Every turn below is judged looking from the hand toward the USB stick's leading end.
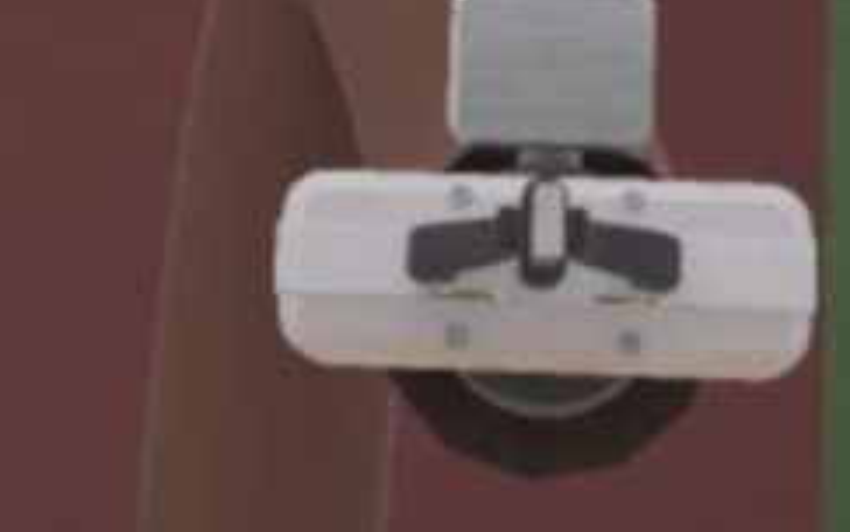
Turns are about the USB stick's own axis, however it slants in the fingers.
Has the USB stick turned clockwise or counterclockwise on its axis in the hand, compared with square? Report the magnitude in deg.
0 degrees
